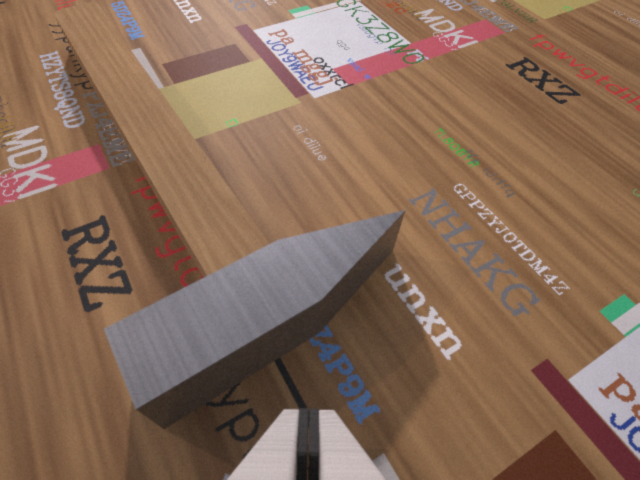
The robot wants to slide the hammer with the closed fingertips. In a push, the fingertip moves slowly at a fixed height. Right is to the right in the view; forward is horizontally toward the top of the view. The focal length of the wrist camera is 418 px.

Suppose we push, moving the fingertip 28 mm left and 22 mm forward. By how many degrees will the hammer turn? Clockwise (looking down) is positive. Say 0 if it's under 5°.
19
